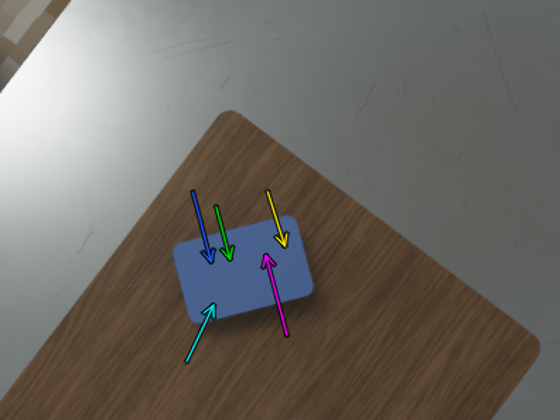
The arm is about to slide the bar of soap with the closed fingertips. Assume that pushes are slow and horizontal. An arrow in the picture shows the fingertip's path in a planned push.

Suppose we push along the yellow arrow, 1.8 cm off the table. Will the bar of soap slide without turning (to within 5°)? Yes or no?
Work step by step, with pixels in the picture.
The push goes from (267, 191) to (284, 245).
In the picture, it goes mostly down.
The center of mass is at (240, 269).
The push's line passes right of the center of mass.
Pushing down, right of the center of mass, turns it clockwise.
Answer: No
